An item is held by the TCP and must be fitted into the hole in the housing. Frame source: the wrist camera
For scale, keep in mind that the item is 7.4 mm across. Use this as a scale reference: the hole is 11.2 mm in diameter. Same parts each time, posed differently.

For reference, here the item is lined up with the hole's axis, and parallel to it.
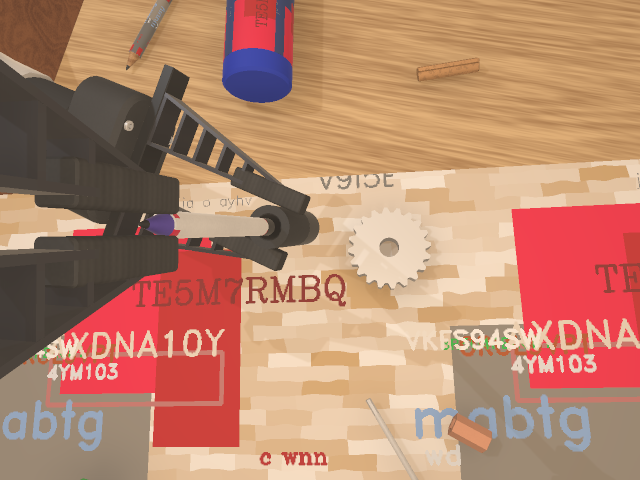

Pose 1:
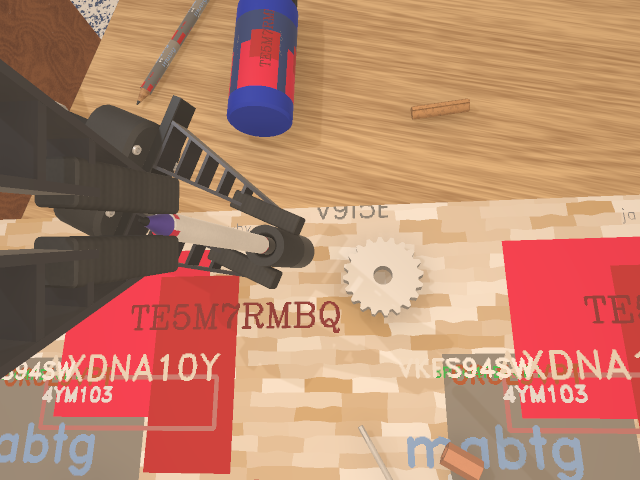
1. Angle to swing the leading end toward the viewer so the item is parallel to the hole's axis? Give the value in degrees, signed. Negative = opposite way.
0
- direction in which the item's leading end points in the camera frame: [0.21, 0.08, 0.97]
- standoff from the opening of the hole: 11.2 mm

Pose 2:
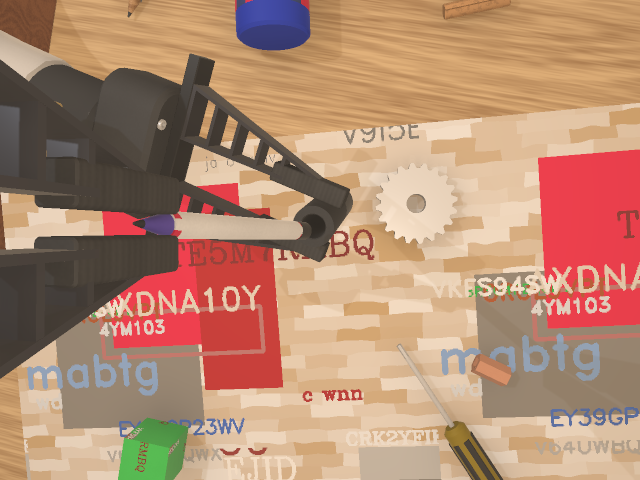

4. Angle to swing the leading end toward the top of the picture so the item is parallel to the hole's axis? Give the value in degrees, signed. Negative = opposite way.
14

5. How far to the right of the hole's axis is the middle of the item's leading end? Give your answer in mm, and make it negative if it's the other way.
-0.6
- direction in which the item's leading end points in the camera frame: [0.40, 0.00, 0.92]
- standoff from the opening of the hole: 13.6 mm
